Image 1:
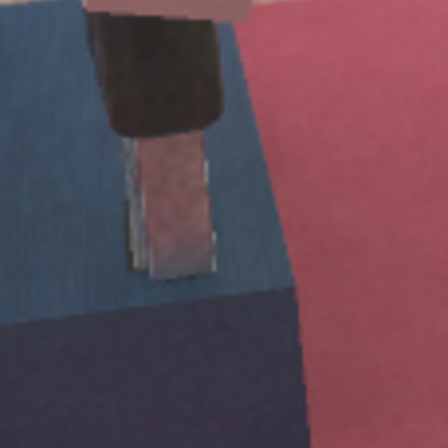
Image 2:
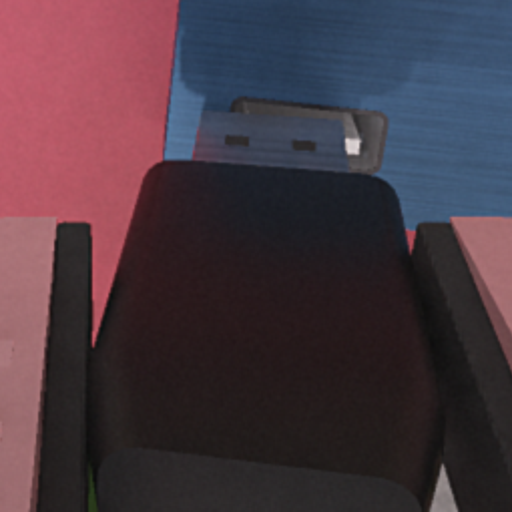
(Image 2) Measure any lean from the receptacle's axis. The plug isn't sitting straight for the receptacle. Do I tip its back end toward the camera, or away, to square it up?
Away
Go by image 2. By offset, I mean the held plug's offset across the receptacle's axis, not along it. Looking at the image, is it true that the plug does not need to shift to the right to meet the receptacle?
No
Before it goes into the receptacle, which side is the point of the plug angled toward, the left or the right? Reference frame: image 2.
It's angled toward the right.
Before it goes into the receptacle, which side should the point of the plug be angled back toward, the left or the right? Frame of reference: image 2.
It should be angled back toward the left.
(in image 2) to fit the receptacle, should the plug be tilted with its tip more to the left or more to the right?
left
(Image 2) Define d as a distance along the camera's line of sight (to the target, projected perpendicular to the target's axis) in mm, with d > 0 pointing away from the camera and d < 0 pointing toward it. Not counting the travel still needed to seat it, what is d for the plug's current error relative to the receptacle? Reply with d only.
-0.7
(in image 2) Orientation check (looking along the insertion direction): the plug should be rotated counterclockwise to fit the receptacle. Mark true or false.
False
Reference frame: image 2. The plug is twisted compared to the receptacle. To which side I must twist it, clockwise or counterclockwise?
Clockwise
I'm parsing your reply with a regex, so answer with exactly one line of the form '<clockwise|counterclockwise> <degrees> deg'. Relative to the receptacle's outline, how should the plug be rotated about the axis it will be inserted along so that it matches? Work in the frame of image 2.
clockwise 5 deg
